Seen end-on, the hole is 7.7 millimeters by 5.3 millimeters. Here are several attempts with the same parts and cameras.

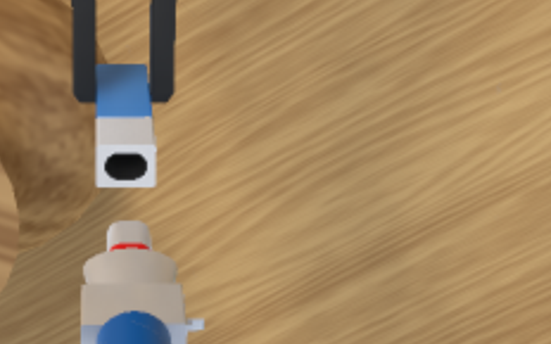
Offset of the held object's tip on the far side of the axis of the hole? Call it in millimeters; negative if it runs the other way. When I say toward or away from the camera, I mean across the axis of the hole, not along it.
-0.1
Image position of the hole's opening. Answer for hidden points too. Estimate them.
(126, 166)
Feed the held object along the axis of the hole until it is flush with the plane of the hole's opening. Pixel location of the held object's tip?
(124, 165)

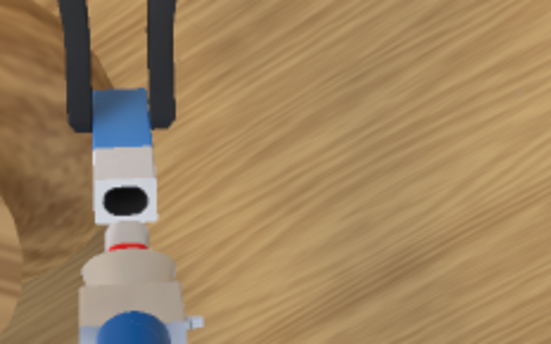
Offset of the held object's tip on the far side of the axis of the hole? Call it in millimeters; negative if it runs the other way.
0.0
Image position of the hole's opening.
(125, 201)
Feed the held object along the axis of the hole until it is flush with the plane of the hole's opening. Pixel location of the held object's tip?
(125, 201)
